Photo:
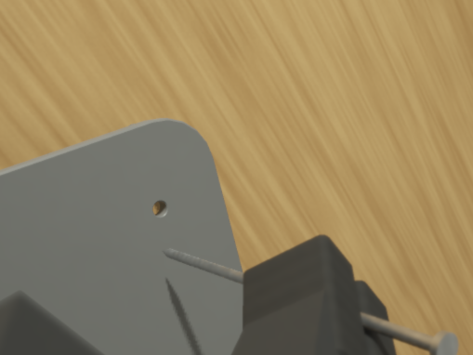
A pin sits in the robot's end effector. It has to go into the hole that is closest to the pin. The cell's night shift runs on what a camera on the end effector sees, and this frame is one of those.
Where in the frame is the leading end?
[162, 250]
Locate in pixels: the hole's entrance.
[160, 208]
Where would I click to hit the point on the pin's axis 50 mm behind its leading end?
[342, 313]
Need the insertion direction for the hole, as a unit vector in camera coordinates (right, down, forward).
[-0.60, -0.10, 0.79]
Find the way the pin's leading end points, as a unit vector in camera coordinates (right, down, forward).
[-0.60, -0.10, 0.79]
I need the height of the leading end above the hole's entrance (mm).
4.0 mm
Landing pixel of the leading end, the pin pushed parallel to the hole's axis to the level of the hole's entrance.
[153, 247]
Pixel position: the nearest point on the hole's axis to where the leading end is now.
[170, 211]
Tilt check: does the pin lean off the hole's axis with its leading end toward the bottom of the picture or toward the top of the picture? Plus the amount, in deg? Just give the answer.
0.0 deg
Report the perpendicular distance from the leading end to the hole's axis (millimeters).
8.0 mm
